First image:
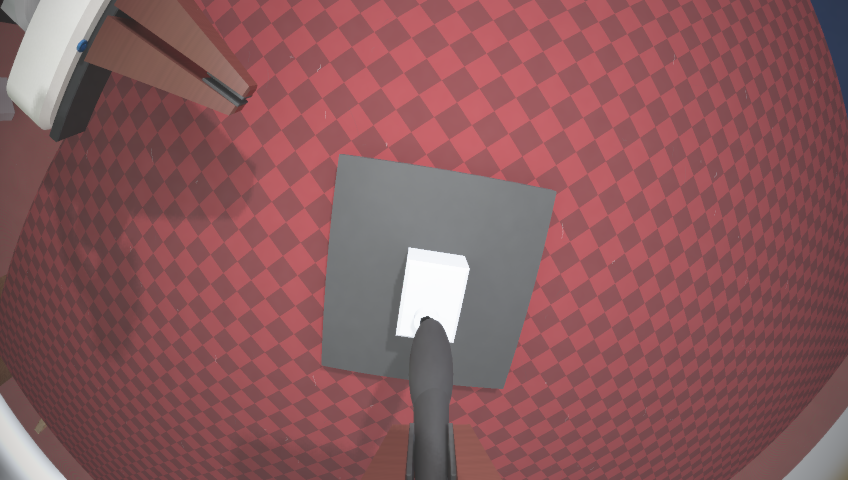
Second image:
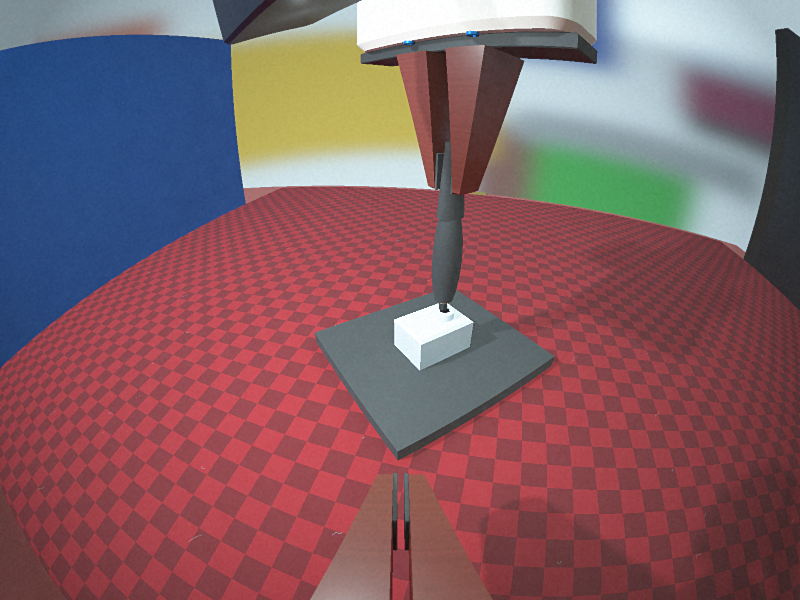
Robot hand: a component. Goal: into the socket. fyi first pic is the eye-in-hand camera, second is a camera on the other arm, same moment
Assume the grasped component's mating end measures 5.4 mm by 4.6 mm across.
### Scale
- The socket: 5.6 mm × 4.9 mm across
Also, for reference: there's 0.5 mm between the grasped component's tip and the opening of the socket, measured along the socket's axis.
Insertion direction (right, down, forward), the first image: [-0.02, -0.24, 0.97]
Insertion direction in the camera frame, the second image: [0.01, 0.85, 0.53]
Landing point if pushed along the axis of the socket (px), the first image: (430, 322)
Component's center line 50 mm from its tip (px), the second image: (450, 221)
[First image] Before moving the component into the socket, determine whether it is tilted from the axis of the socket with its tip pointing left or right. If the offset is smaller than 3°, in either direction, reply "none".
none
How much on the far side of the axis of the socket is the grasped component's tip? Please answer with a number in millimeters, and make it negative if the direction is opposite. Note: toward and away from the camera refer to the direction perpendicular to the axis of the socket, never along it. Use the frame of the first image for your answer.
0
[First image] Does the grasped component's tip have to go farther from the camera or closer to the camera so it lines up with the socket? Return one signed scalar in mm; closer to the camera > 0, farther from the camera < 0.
0
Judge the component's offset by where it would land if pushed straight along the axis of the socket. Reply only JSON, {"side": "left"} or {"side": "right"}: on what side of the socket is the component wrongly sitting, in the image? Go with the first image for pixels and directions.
{"side": "right"}
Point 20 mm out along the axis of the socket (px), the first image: (427, 347)
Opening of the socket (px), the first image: (426, 322)
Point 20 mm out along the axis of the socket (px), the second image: (447, 278)
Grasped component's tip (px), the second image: (442, 308)
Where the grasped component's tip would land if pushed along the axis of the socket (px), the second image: (442, 308)
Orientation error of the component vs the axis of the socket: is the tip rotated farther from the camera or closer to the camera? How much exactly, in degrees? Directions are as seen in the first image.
0°
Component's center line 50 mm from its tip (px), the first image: (431, 402)
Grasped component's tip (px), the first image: (430, 323)
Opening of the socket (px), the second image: (444, 310)
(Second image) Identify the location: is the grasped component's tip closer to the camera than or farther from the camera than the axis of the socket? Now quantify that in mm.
Farther, 1 mm
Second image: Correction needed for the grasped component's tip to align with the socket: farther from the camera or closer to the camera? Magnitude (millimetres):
Closer, 1 mm
